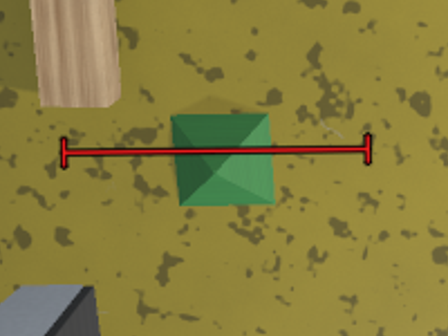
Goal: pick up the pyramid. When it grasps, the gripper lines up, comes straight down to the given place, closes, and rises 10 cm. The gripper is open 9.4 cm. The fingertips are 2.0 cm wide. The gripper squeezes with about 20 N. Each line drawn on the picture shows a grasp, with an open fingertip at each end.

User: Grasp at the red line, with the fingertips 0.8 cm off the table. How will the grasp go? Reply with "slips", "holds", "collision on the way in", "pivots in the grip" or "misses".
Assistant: slips
